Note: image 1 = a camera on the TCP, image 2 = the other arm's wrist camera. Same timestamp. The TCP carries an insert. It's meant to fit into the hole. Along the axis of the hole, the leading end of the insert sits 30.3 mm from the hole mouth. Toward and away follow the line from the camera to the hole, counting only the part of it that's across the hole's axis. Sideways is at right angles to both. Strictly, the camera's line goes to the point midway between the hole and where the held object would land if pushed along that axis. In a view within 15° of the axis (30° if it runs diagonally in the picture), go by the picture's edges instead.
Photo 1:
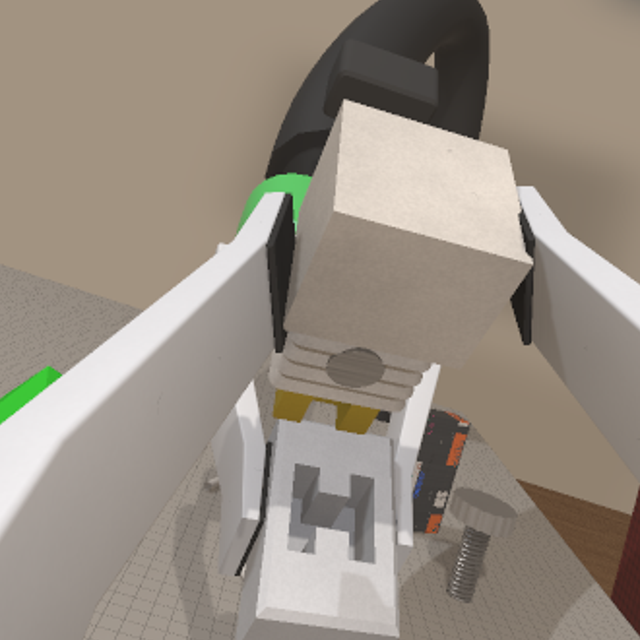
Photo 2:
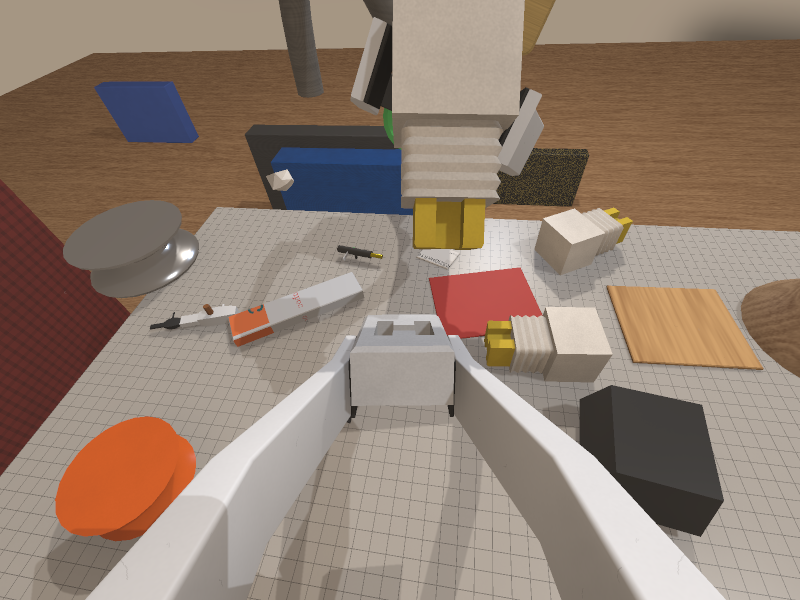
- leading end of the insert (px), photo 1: [321, 386]
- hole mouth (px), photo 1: [333, 511]
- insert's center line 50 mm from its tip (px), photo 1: [397, 242]
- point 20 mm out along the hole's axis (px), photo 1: [361, 465]
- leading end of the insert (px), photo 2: [445, 248]
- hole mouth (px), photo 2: [403, 327]
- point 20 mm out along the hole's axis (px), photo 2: [403, 275]
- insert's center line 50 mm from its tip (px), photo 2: [449, 91]
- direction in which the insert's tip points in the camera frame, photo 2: [-0.01, 0.99, 0.13]
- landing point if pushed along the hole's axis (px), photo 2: [443, 335]
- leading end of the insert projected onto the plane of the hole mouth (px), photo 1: [283, 460]
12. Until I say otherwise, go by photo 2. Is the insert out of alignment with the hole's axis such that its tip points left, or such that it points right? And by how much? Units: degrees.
left, 1°
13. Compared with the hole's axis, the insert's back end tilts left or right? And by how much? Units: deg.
right, 1°
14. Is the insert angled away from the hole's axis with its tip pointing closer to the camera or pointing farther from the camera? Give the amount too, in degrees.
closer, 4°
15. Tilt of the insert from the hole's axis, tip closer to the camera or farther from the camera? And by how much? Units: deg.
closer, 4°
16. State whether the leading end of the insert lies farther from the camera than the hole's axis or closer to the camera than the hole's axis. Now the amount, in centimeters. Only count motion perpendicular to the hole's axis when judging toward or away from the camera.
closer, 1.00 cm
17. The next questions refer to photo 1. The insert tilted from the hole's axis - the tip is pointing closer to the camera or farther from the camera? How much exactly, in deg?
farther, 4°
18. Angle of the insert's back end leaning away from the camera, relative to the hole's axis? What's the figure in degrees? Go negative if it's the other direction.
-4
